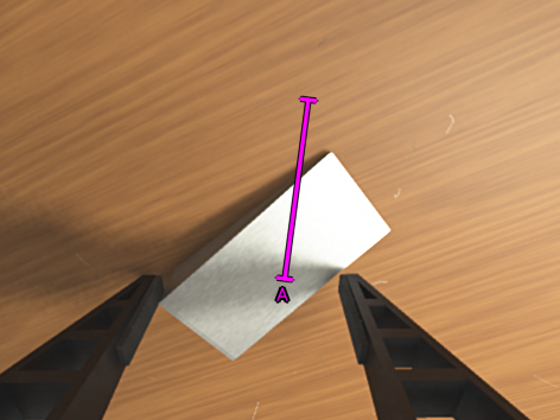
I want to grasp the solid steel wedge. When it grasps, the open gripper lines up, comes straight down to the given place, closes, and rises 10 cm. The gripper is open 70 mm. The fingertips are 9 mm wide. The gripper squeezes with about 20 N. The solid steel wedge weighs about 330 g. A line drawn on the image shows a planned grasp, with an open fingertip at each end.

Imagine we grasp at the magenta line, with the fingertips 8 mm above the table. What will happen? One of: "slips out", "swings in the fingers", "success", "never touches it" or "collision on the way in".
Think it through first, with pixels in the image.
Open fingertips: (284, 278) and (308, 99)
Way in: a finger hits the solid steel wedge at (273, 302).
Answer: collision on the way in
